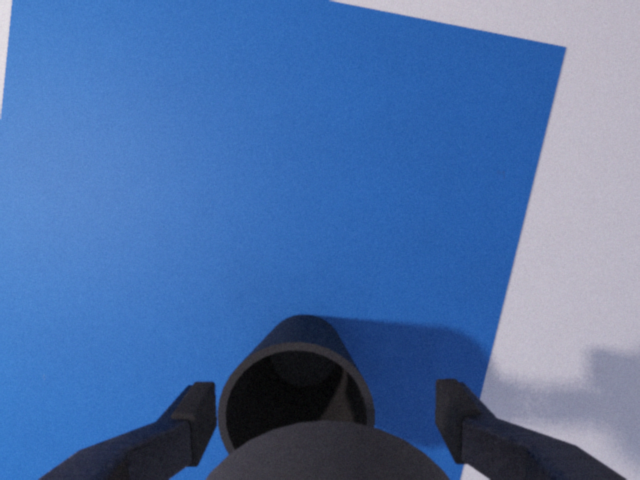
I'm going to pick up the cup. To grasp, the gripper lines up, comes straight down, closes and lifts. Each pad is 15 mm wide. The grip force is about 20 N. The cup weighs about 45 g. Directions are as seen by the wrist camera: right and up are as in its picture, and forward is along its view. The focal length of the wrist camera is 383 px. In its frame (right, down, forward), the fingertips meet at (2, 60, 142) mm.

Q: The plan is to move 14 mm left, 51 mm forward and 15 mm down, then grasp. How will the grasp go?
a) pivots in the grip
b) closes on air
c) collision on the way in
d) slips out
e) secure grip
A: e

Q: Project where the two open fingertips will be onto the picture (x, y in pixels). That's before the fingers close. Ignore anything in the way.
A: (215, 391) and (376, 389)

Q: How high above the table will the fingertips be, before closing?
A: 43 mm

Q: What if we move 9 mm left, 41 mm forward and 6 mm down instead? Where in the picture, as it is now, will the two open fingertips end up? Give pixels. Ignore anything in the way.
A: (221, 379) and (390, 377)

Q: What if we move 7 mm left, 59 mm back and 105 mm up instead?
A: (112, 39) and (484, 32)

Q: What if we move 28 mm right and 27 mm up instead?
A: (291, 332) and (510, 329)

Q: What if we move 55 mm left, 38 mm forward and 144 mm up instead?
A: (121, 63) and (292, 60)

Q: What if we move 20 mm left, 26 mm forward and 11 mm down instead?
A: (187, 403) and (372, 401)

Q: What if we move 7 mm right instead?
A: (235, 404) and (454, 401)

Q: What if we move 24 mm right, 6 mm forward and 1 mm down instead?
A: (281, 400) and (492, 397)

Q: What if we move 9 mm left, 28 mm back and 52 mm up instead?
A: (162, 269) and (434, 266)
